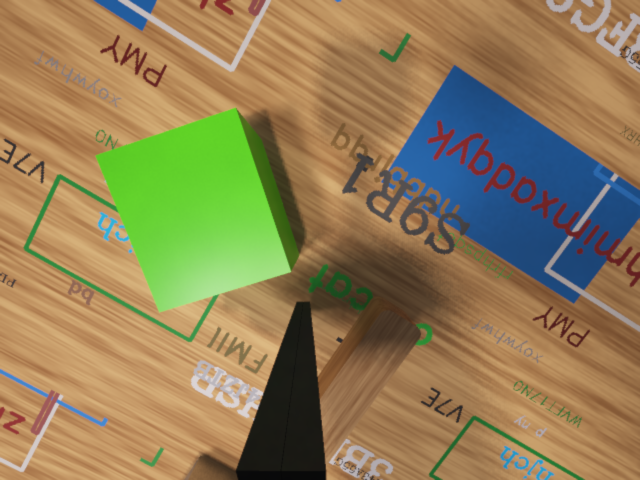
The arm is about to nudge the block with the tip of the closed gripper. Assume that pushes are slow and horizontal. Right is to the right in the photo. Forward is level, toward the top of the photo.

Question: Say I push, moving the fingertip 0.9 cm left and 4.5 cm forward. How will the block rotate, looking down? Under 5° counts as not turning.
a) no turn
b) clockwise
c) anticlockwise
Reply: c

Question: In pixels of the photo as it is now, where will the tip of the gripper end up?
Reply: [287, 233]

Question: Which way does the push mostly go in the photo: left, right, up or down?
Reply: up

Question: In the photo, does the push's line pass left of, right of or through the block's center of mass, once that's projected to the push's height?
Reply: Right of it
